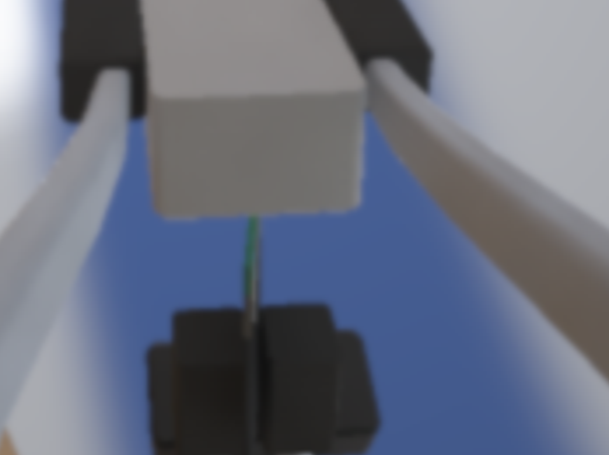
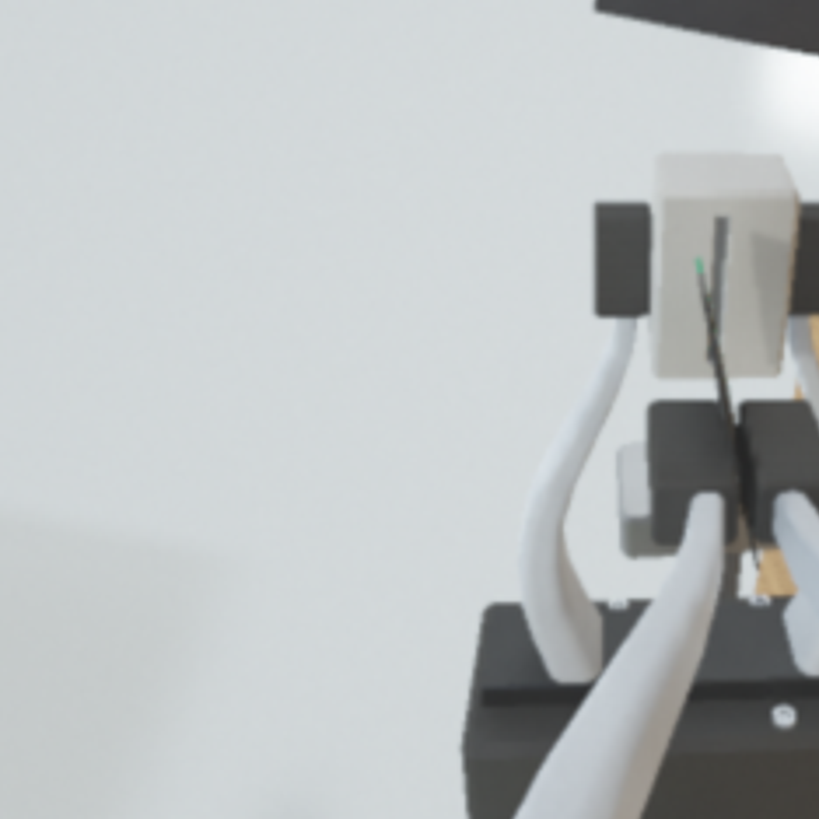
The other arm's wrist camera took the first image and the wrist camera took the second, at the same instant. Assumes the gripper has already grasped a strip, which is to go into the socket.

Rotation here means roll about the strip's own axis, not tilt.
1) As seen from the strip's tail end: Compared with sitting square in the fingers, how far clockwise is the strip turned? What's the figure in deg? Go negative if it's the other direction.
-13
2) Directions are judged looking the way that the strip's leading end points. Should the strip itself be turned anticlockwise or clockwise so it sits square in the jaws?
Clockwise
